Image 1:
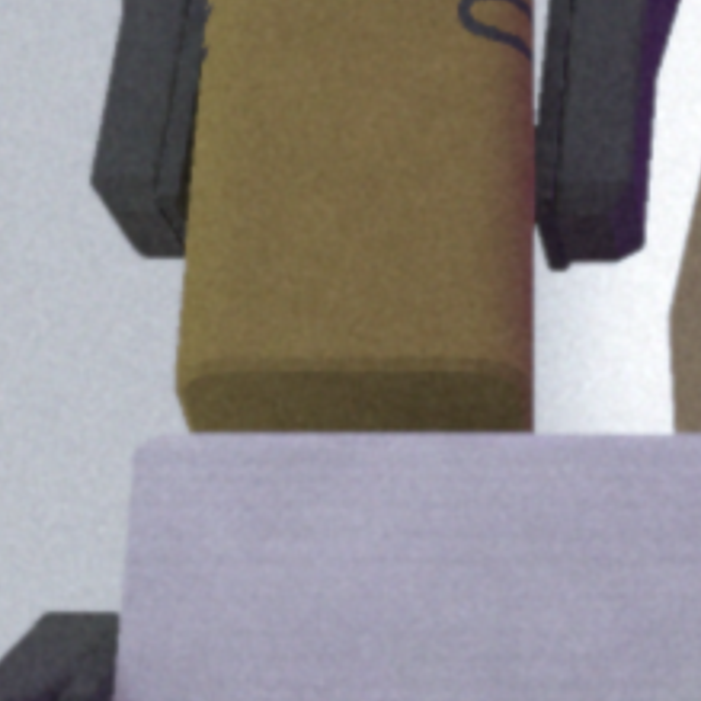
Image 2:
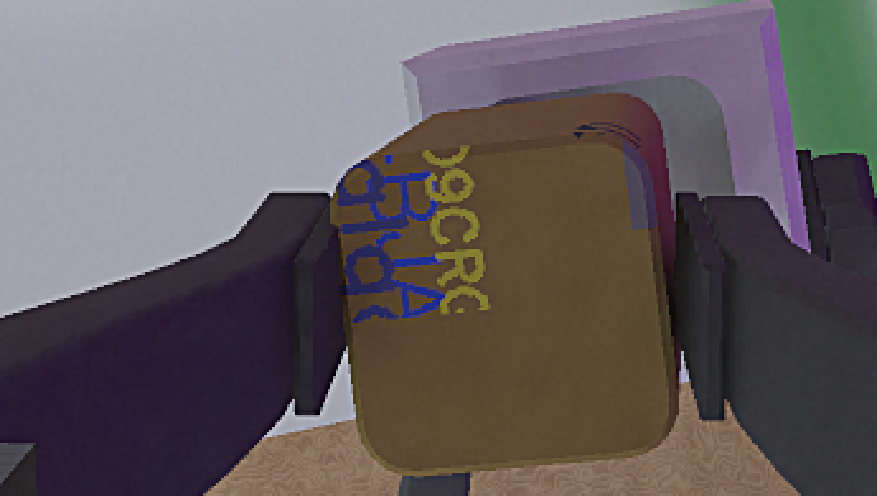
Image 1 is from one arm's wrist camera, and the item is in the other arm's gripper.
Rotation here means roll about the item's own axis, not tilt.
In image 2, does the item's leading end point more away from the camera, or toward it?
away

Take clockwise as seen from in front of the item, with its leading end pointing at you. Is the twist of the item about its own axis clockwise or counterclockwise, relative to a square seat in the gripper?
clockwise

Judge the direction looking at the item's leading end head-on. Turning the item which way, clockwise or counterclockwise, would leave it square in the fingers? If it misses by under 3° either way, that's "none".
counterclockwise

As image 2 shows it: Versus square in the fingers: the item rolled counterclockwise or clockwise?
counterclockwise

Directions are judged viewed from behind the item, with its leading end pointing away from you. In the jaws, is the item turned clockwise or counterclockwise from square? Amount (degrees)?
7° counterclockwise
